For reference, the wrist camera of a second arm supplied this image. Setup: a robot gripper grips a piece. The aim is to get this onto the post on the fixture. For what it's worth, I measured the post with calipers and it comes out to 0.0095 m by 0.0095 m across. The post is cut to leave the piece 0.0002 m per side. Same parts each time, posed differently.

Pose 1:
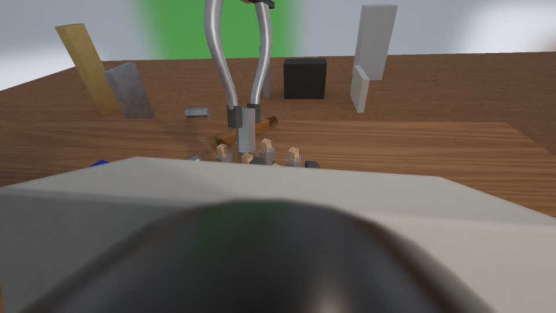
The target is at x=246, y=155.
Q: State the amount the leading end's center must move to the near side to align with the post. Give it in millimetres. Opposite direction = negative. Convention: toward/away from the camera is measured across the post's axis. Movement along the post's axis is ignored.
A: 0.2

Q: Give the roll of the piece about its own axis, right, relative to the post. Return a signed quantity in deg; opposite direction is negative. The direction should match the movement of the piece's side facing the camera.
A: 27
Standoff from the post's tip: 7.4 mm

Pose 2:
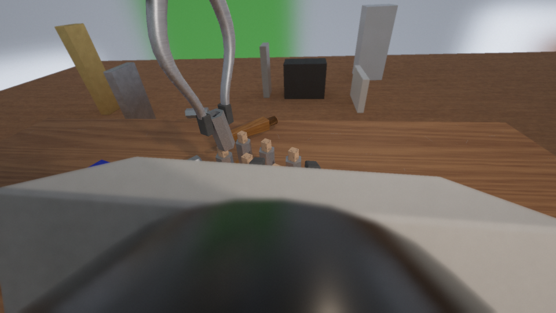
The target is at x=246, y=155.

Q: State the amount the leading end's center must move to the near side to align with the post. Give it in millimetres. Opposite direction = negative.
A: 25.1

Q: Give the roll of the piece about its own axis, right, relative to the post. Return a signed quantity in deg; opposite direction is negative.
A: 0
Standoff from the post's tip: 1.7 mm

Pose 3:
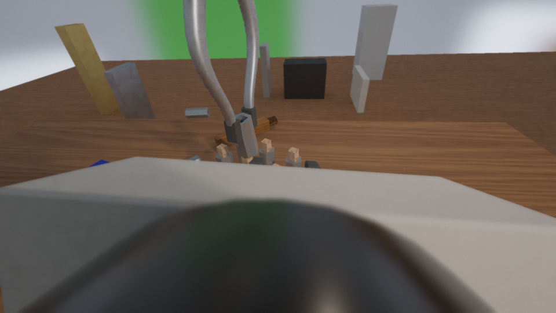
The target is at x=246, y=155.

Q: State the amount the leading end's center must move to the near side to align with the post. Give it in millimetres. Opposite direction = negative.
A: 0.7

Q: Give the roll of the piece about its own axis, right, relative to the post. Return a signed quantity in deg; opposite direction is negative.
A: -2
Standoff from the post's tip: 4.5 mm

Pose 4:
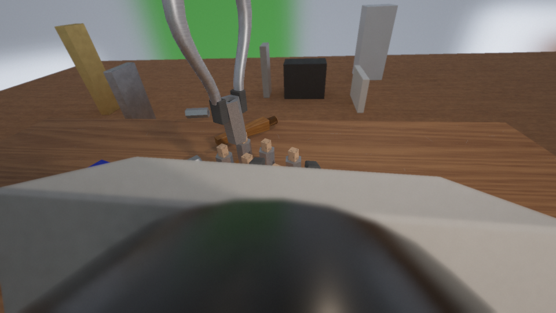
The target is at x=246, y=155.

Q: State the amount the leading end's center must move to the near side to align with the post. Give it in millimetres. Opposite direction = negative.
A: -0.4

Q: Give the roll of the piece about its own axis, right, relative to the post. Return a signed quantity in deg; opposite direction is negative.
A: 3
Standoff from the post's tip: 22.8 mm

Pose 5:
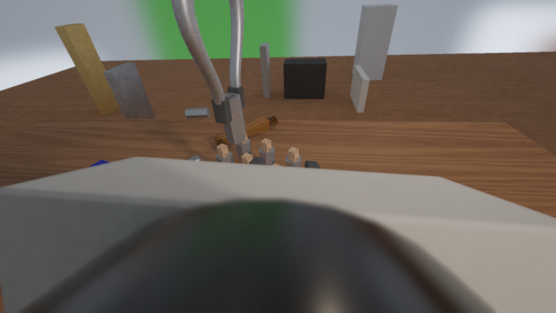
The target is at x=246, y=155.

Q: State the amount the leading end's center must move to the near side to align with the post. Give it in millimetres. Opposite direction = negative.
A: -5.2

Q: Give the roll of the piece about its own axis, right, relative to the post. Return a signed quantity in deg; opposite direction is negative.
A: -1
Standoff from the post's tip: 26.7 mm

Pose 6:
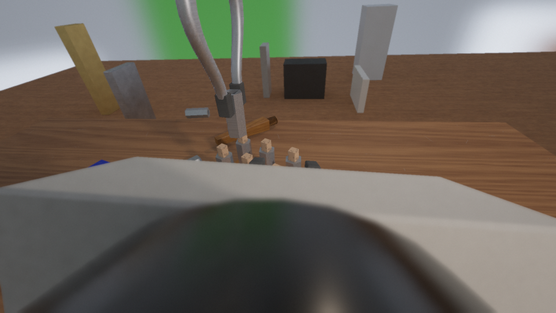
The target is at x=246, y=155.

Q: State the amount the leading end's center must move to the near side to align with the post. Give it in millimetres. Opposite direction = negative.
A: 5.6

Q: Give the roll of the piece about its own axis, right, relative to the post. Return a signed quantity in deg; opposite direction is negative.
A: 22
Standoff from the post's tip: 25.8 mm

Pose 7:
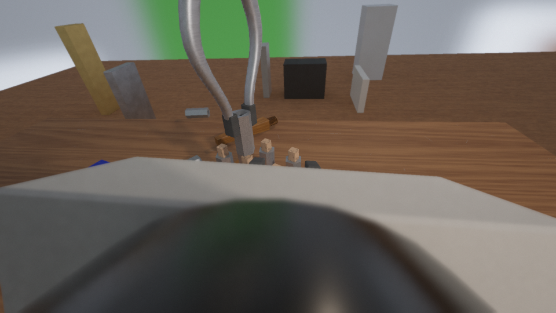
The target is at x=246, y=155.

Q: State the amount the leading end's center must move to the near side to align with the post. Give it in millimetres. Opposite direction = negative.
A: 0.0

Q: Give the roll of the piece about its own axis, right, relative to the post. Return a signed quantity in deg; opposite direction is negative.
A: 0
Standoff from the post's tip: 6.4 mm

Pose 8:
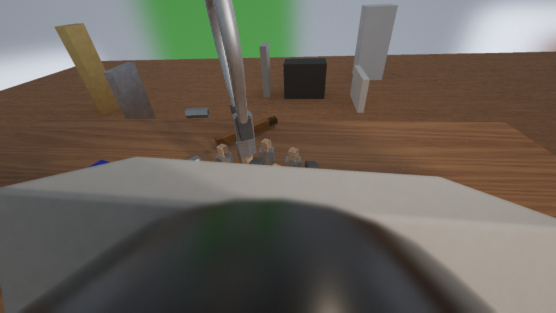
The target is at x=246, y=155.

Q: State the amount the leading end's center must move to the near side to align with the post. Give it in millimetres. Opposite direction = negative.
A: -1.4

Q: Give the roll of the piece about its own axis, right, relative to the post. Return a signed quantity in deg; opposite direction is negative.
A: 24
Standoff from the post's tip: 6.2 mm
